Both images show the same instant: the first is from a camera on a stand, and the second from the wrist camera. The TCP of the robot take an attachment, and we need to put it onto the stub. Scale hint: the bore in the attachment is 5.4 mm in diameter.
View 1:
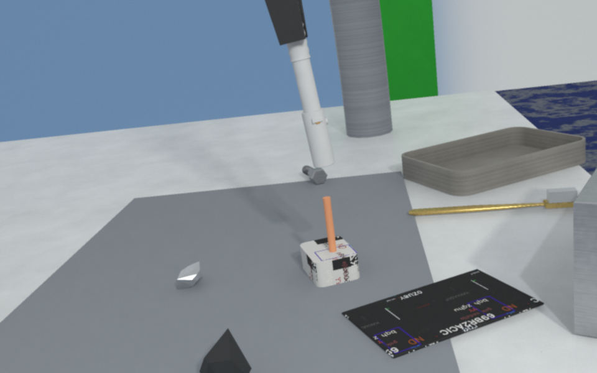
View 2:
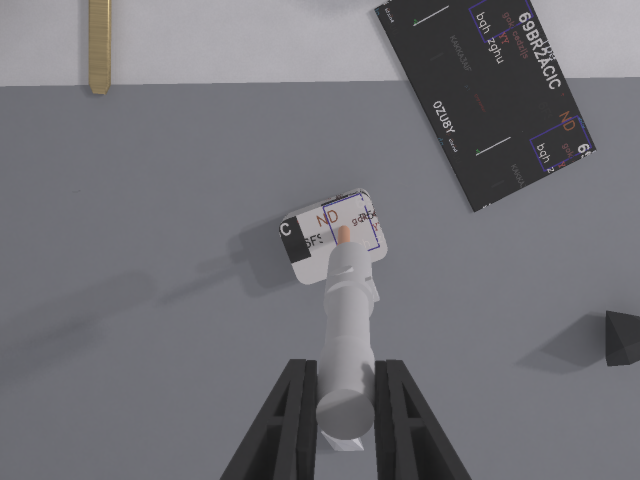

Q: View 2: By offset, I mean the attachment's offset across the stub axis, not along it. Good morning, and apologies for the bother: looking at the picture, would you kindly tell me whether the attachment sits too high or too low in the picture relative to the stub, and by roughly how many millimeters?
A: Too high, by 1.5 mm

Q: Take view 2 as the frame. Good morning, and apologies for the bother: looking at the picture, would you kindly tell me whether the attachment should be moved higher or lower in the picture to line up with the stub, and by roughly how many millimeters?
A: Lower, by 1.5 mm

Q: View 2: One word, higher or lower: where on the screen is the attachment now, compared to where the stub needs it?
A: higher

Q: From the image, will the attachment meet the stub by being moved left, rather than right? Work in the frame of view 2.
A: Yes

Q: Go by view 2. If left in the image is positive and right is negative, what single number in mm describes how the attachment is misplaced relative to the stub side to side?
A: -2.2 mm

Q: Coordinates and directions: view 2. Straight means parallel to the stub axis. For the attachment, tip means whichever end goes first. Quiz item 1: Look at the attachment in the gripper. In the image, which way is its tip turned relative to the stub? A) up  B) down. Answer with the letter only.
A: A

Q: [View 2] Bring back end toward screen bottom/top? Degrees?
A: Toward screen top, 5.9°
